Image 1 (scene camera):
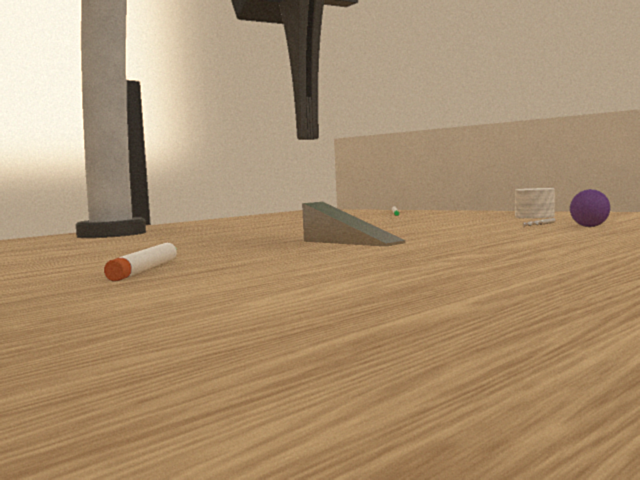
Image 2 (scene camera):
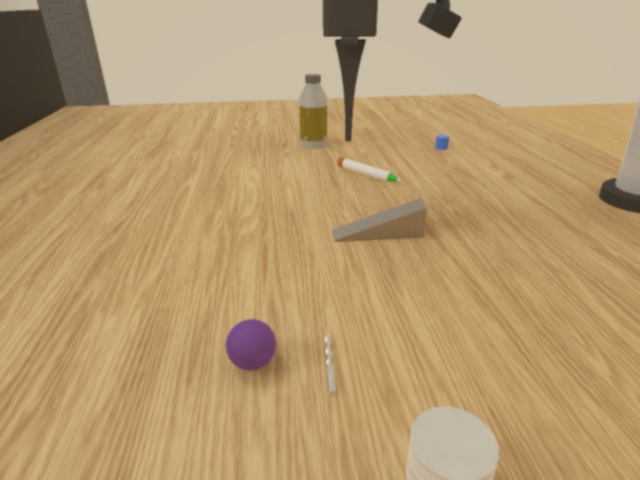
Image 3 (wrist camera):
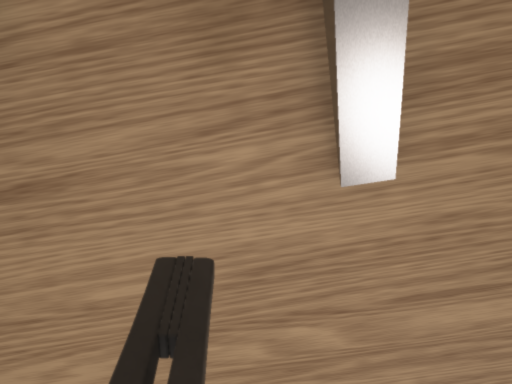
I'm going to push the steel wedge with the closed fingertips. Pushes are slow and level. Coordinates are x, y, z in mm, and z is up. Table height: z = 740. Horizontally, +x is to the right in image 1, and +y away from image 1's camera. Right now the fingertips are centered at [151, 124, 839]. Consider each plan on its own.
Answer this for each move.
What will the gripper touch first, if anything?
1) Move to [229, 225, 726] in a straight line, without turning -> The steel wedge
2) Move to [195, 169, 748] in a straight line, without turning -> The steel wedge
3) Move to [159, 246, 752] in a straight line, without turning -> The steel wedge
